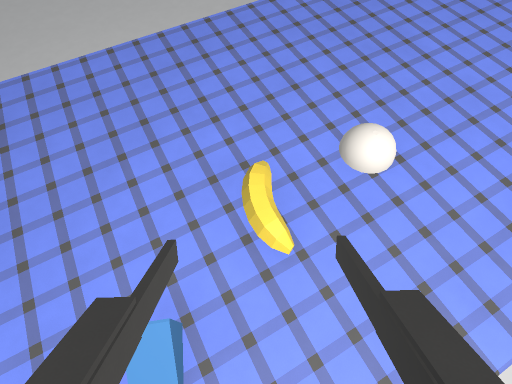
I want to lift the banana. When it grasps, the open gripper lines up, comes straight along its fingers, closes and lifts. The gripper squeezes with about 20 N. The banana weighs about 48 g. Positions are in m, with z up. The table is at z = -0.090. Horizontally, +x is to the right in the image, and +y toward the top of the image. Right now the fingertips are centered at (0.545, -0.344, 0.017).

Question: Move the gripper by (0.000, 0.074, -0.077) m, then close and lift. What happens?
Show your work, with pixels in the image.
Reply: Open fingertips: (208, 199) and (306, 196)
Their height above the table: 0.031 m
Way in: clear.
The fingers overlap it by 0.002 m from their tips.
They meet a corner or a slope.
That's too steep for friction to hold.
Answer: It slips out as the fingers close.

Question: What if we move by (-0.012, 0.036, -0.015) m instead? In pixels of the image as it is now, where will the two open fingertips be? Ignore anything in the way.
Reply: (172, 205) and (306, 202)

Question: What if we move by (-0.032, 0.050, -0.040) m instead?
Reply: (157, 203) and (274, 201)

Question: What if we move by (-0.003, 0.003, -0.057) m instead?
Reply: (192, 269) and (313, 266)

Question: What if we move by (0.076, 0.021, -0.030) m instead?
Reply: (298, 233) and (429, 230)
